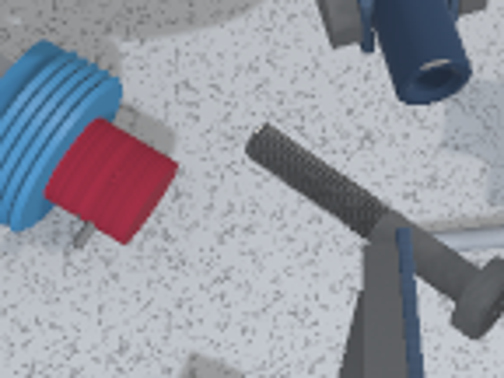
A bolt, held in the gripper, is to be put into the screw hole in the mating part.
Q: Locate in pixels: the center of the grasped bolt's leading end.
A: (257, 139)
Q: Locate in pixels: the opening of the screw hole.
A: (434, 85)
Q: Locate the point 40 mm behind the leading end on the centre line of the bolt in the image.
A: (478, 293)
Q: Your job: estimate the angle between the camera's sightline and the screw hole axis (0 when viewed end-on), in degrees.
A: 62°
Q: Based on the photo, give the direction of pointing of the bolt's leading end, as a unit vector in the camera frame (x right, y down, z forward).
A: [-0.77, -0.56, 0.30]
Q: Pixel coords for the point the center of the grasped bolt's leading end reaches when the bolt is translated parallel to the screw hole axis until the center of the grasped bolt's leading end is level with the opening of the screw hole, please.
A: (255, 129)
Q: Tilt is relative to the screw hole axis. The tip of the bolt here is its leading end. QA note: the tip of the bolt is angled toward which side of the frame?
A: Left
